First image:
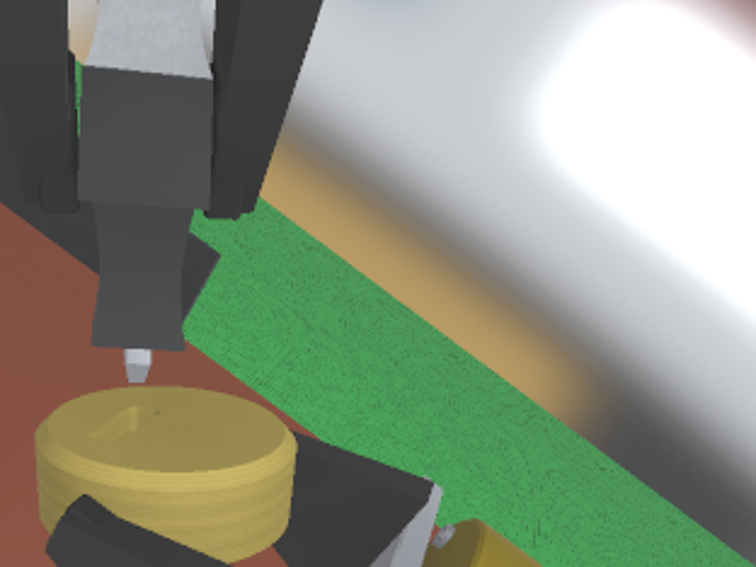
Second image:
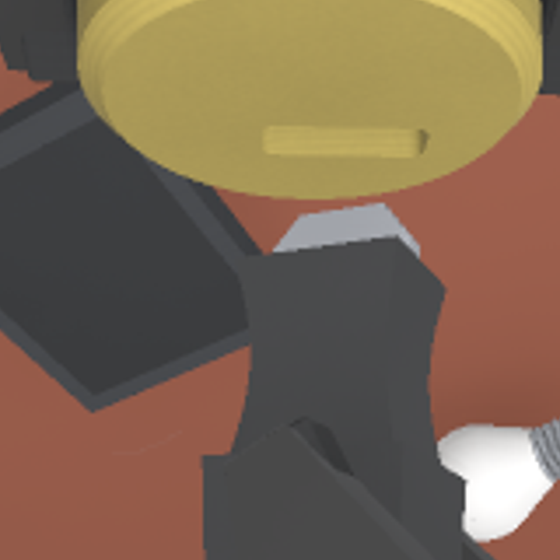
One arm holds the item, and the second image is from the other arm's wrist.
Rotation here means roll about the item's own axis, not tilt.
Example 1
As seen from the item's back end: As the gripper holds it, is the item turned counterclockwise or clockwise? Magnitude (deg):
0°

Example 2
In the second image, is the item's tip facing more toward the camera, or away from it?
Away
